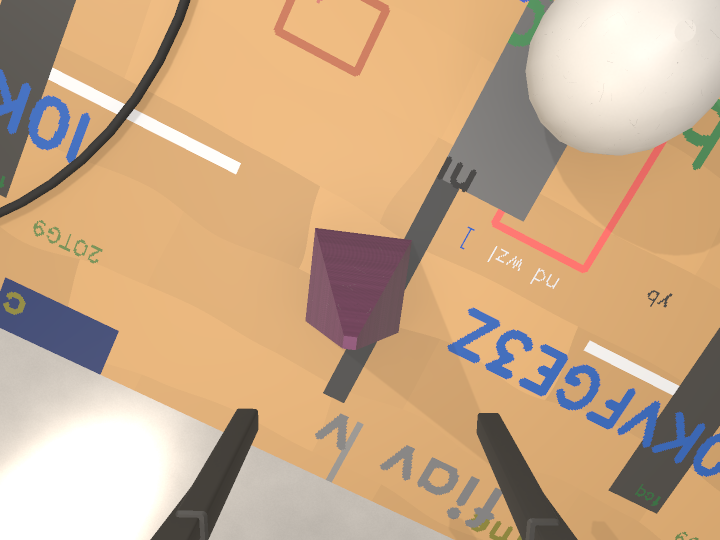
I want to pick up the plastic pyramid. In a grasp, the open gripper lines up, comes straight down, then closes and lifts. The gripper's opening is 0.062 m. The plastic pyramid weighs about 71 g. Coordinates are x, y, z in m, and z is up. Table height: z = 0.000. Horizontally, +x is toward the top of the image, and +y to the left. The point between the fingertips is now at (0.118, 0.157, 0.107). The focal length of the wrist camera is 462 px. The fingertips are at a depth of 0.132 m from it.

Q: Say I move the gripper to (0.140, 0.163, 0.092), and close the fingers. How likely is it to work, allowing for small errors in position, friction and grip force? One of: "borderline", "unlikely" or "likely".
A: unlikely

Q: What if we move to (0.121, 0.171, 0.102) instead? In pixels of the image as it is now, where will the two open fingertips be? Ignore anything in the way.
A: (215, 400) and (425, 404)

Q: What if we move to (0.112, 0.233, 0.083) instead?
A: (57, 397) and (236, 400)
